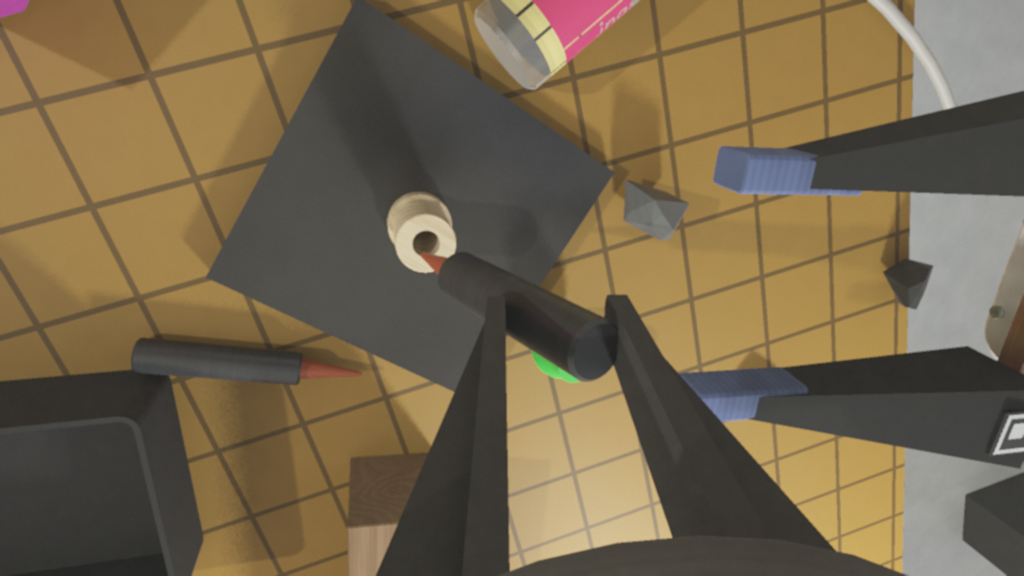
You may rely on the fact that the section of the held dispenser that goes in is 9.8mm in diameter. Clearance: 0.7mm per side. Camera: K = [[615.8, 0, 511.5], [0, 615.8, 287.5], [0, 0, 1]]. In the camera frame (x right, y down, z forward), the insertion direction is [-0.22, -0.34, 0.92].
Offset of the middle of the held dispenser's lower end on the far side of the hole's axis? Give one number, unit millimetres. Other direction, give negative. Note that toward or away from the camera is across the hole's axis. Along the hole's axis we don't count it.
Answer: -4.2
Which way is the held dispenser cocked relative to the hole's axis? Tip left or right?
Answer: Left
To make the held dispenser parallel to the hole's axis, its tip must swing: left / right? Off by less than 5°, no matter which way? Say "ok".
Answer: Right
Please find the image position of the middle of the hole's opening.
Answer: [426, 243]
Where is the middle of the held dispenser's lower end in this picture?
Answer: [422, 254]
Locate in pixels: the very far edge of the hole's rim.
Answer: [430, 256]
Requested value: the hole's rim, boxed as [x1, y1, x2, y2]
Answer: [412, 230, 439, 257]
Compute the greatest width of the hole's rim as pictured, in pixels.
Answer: 28
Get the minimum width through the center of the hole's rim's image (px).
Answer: 26
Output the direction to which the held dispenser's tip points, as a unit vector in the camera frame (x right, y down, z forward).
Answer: [-0.53, -0.27, 0.81]
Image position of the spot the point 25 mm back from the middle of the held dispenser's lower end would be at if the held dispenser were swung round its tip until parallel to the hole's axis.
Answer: [429, 277]
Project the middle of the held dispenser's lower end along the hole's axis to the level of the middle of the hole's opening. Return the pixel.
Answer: [417, 235]
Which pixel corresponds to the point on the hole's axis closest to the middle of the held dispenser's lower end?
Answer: [432, 263]
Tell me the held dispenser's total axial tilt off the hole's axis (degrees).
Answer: 19
